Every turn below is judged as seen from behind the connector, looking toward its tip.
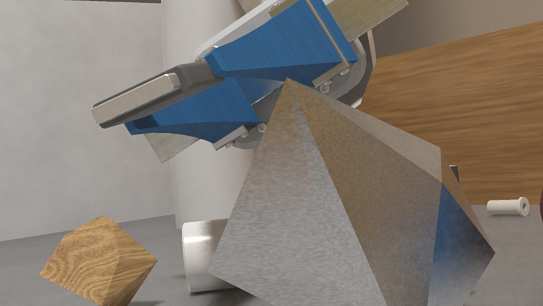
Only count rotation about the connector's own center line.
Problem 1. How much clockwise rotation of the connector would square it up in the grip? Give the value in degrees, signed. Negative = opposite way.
9
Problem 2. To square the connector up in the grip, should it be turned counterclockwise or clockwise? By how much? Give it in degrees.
Clockwise, 9°
